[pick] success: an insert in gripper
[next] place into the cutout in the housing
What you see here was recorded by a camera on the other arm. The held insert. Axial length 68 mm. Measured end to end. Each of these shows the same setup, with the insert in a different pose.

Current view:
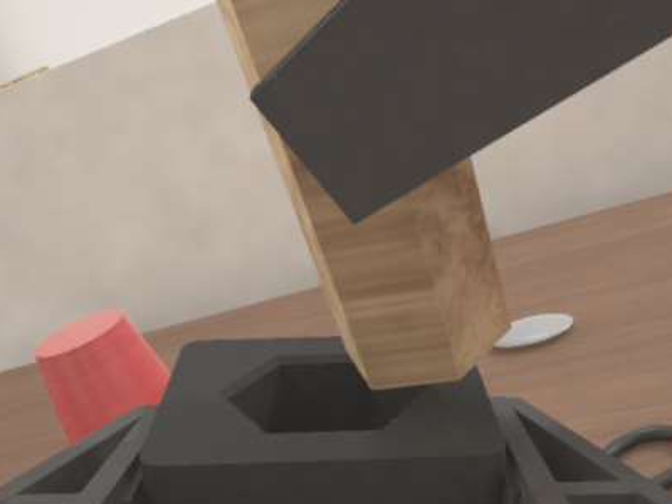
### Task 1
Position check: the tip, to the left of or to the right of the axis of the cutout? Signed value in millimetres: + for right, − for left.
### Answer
11.0

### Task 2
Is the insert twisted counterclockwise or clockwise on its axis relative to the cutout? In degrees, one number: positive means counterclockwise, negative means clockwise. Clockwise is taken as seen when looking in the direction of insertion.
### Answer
-15.3

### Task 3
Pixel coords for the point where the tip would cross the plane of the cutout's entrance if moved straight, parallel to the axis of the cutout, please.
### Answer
[425, 385]

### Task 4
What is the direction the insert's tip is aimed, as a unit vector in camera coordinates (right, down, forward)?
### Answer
[0.28, 0.77, 0.57]

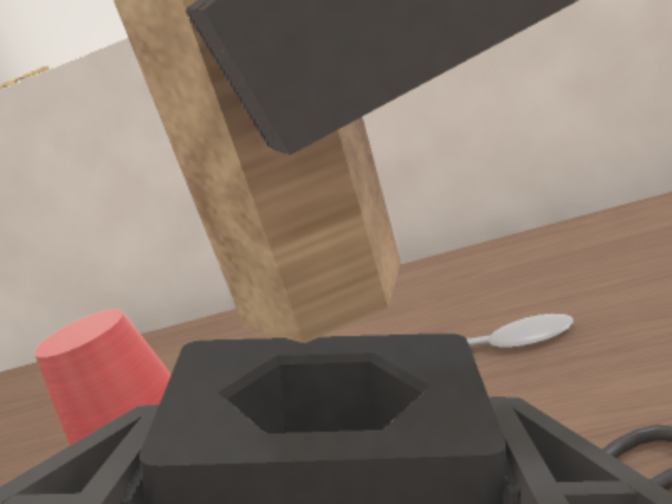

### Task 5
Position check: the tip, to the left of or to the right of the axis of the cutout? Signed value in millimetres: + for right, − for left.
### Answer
0.3

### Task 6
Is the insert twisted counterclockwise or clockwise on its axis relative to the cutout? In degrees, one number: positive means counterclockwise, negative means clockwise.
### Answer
16.4

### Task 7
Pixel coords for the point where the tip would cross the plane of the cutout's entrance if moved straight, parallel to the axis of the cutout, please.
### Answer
[326, 377]

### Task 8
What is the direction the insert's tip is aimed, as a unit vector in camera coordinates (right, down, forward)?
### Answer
[0.25, 0.77, 0.59]

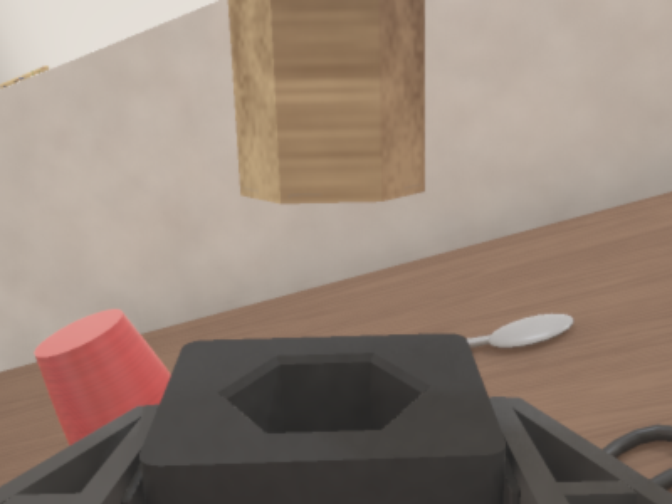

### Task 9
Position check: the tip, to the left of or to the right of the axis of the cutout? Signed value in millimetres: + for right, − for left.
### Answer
1.6

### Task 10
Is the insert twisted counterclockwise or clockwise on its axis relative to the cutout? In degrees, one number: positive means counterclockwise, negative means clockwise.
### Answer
-1.1

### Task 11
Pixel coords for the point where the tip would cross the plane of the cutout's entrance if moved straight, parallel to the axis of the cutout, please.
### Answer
[339, 385]

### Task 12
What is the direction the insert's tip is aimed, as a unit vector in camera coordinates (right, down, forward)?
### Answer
[0.02, 0.95, 0.33]

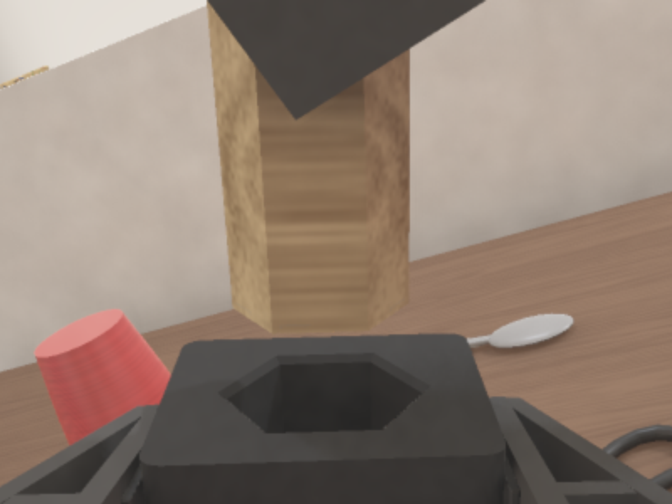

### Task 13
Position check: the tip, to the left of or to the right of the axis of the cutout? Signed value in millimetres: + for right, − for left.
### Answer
0.0

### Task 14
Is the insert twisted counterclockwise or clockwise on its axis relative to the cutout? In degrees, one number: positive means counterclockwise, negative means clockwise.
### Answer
0.0

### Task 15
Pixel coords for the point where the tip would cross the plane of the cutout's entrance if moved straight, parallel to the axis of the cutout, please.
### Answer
[324, 389]

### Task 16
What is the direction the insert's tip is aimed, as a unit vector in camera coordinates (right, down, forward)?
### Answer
[0.01, 0.90, 0.43]

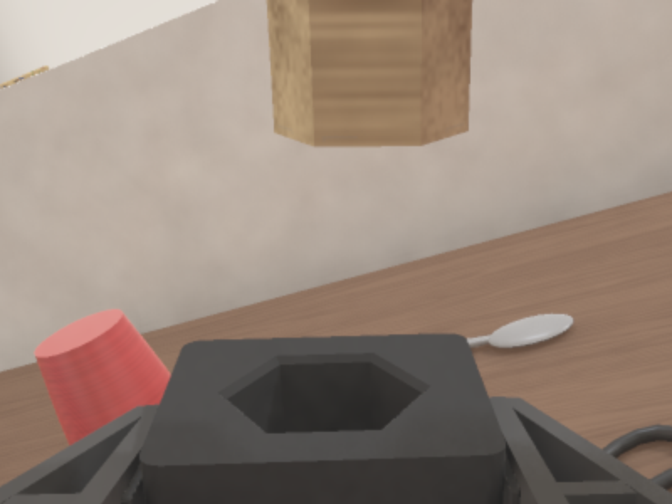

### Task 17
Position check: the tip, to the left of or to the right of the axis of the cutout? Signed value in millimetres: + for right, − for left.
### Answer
5.4

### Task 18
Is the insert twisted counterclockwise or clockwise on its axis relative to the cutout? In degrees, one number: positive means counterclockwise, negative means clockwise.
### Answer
-4.6

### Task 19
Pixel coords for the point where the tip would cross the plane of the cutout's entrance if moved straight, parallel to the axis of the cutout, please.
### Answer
[374, 393]

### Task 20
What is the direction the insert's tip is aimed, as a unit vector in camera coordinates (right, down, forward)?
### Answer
[0.01, 0.90, 0.43]

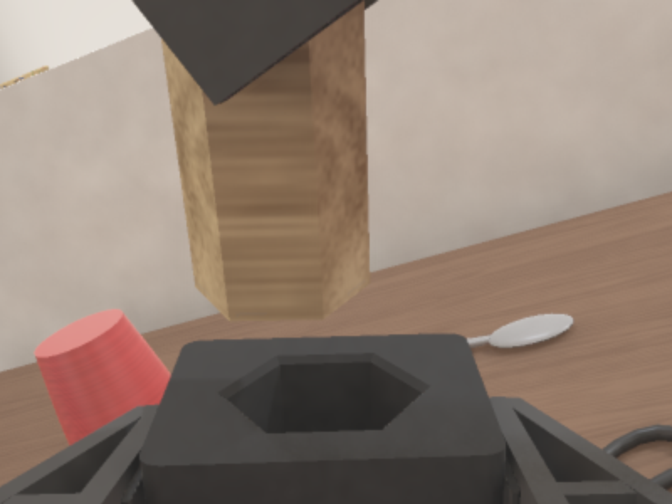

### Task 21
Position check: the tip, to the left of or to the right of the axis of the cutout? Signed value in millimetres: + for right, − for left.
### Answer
-3.9

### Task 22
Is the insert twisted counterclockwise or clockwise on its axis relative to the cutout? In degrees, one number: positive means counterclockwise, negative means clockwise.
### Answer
-2.2

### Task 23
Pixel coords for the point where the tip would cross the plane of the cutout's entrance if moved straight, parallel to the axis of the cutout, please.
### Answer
[288, 383]

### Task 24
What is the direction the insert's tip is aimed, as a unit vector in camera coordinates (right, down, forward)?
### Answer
[0.02, 0.84, 0.54]

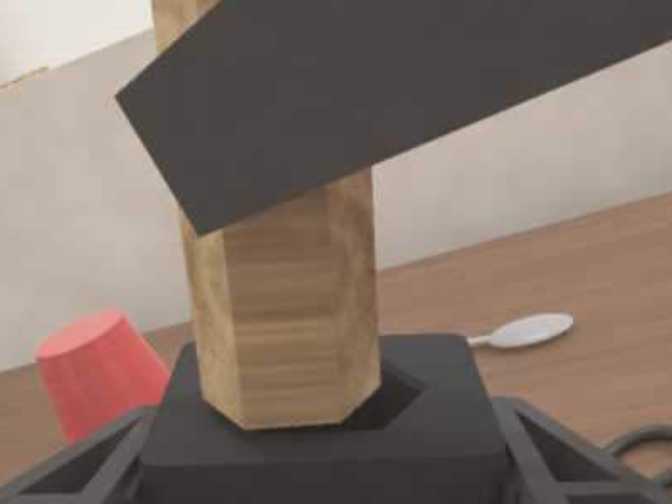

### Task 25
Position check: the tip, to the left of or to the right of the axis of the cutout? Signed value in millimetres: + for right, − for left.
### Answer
-3.4

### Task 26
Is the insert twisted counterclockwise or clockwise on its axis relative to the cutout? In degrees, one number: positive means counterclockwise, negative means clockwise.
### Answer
2.5

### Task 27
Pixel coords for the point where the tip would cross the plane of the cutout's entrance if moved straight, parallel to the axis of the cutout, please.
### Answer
[293, 406]

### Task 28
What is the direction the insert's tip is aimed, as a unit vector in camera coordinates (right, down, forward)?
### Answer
[0.04, 0.90, 0.43]

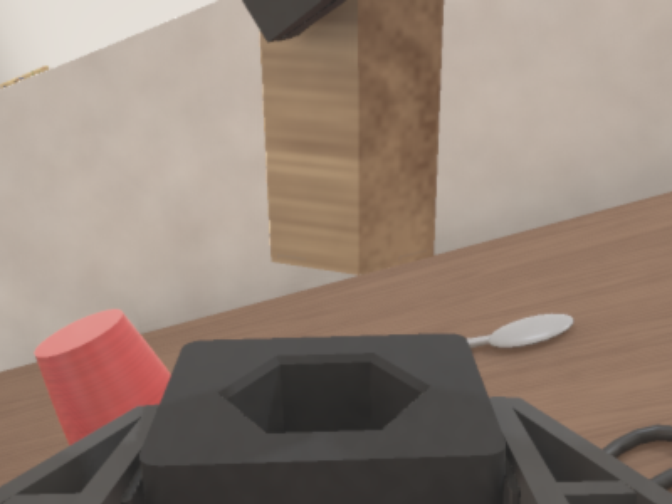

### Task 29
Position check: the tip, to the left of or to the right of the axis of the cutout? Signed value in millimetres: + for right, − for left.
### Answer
3.0

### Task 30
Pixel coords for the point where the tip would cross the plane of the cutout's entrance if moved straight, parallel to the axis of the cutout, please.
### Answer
[352, 386]

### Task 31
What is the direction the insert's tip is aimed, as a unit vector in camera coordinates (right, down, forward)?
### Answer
[-0.01, 0.88, 0.47]
